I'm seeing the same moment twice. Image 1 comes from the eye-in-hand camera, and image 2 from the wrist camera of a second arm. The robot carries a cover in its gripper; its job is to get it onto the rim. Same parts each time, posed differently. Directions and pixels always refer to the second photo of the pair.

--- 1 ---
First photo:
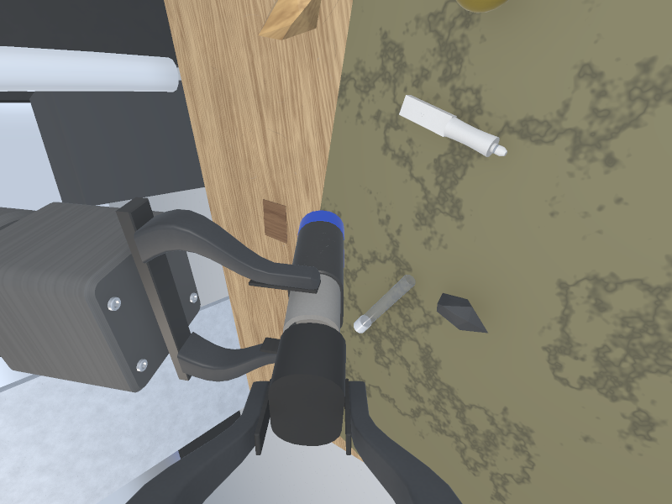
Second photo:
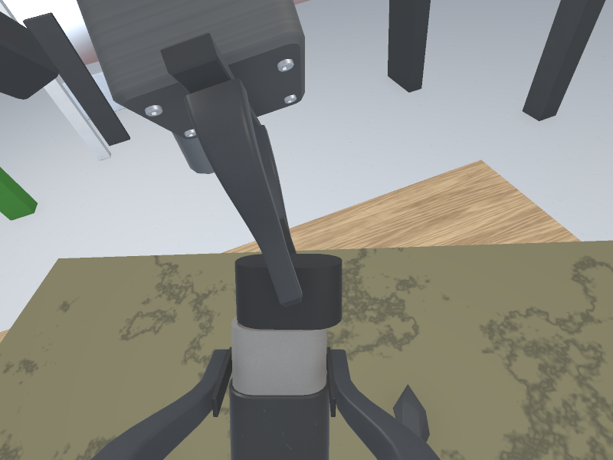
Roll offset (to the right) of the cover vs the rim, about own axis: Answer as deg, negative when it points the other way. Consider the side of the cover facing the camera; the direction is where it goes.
-3

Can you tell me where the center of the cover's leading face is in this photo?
(289, 316)

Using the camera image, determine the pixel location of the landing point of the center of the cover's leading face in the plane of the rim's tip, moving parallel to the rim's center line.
(289, 320)

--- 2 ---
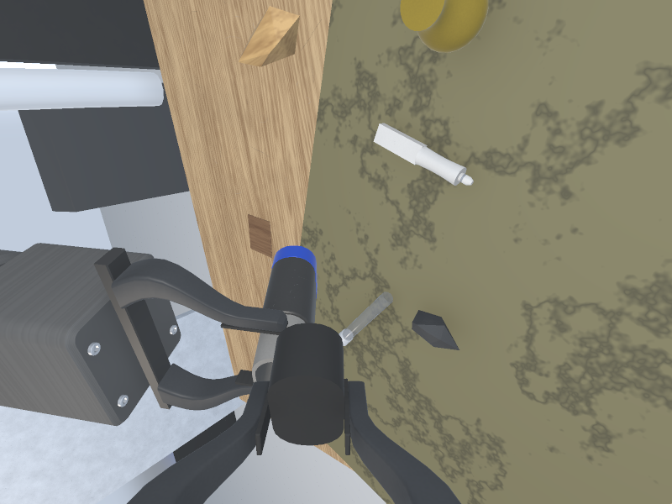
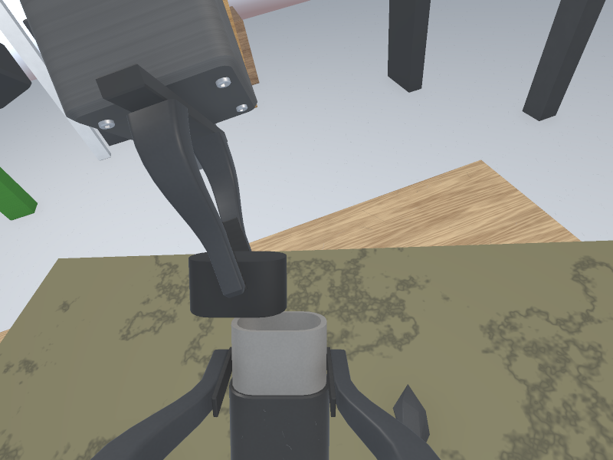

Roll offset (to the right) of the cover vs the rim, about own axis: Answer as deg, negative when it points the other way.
0

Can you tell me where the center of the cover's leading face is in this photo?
(239, 307)

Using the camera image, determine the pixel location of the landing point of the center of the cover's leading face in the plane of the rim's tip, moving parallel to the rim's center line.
(239, 309)

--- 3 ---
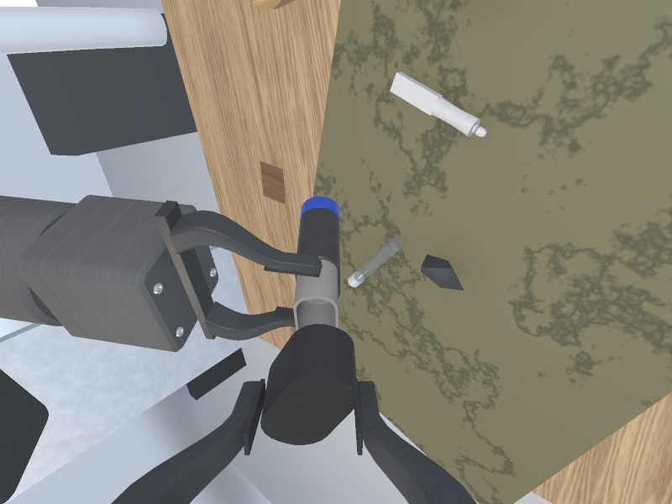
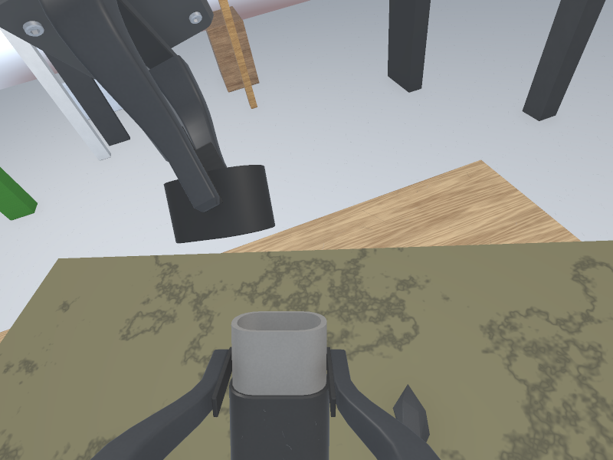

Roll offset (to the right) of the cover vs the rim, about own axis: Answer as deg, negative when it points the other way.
-30

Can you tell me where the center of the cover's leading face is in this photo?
(225, 234)

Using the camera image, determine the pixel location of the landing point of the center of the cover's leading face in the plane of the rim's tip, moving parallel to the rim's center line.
(227, 320)

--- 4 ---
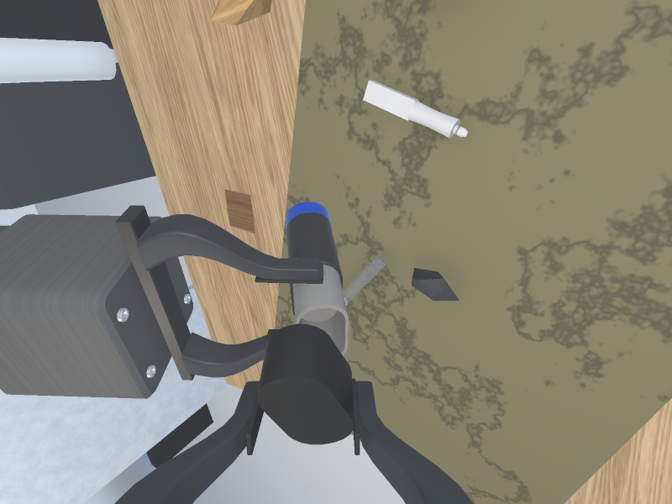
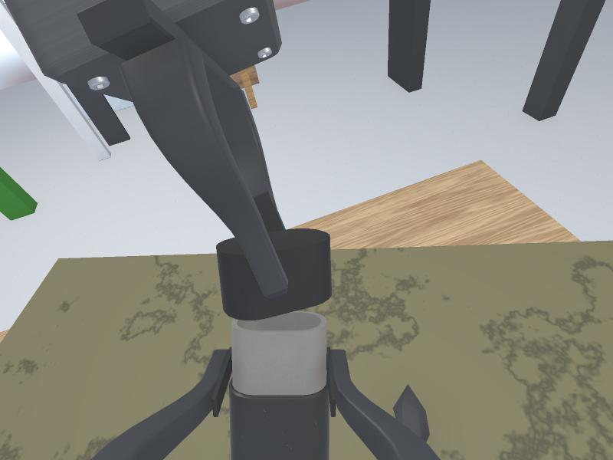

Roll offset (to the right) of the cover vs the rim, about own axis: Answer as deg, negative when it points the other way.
25

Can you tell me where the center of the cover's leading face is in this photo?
(278, 298)

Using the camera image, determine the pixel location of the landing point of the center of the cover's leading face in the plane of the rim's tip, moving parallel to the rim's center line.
(278, 326)

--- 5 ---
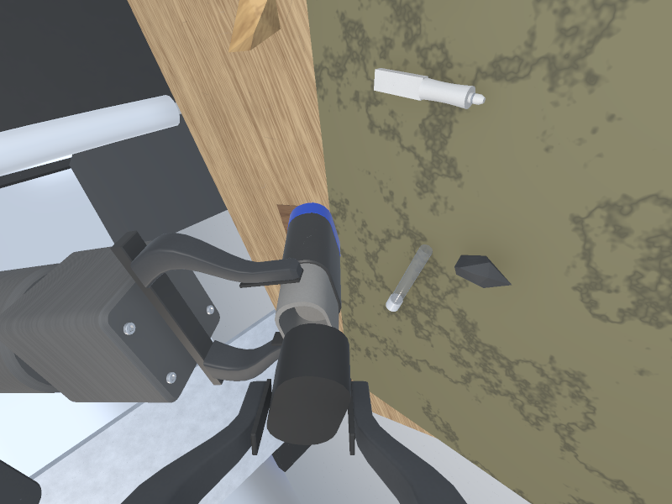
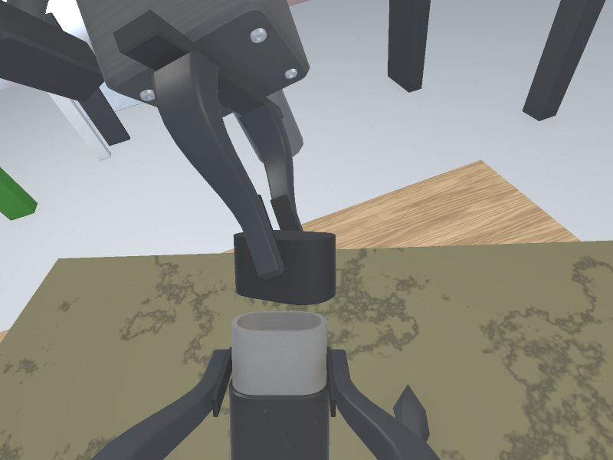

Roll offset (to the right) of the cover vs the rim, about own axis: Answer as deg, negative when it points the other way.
-29

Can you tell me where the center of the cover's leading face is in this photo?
(284, 291)

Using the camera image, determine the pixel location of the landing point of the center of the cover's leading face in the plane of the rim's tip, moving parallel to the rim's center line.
(285, 319)
